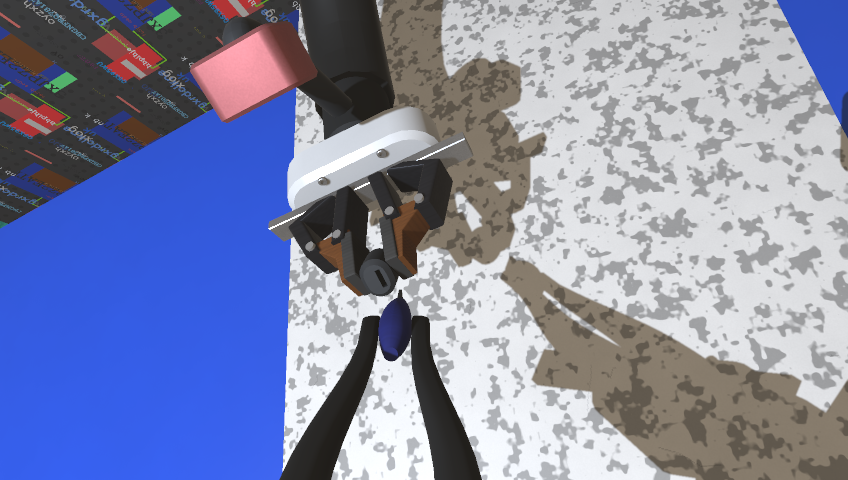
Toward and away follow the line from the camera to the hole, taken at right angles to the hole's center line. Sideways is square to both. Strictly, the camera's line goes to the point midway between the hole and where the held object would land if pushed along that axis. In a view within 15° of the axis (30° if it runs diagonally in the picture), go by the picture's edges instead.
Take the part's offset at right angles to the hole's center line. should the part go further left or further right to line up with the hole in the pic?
further left
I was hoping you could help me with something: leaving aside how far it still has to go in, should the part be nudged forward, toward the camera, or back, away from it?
forward
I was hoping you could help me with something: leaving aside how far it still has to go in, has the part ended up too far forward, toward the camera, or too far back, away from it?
back
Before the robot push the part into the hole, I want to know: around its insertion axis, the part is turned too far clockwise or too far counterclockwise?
Too far clockwise
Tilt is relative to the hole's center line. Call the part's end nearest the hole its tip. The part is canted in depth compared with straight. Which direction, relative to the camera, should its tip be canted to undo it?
Away from the camera
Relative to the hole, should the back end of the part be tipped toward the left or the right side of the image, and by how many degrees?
Toward the left side, 4.4 degrees
